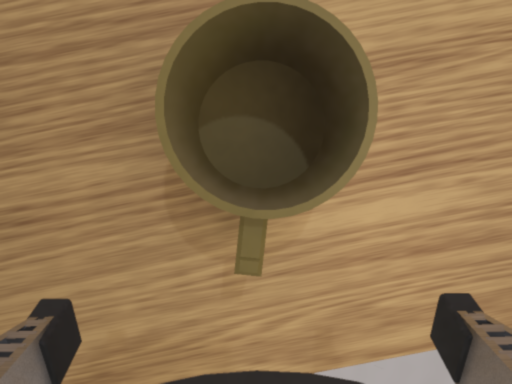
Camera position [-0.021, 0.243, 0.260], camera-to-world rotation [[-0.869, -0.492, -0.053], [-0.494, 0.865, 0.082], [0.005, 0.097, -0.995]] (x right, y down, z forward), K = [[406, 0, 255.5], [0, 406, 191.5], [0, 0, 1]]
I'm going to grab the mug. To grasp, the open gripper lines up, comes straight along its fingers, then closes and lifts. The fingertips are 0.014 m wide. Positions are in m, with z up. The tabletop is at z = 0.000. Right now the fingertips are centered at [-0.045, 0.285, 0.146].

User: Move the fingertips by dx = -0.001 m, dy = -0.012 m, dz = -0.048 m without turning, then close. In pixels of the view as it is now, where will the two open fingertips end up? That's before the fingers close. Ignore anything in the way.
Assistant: [143, 249] and [398, 245]

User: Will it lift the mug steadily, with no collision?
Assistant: No

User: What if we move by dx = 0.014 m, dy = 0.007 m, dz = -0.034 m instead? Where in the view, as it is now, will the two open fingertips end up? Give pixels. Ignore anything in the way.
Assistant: [73, 281] and [350, 277]
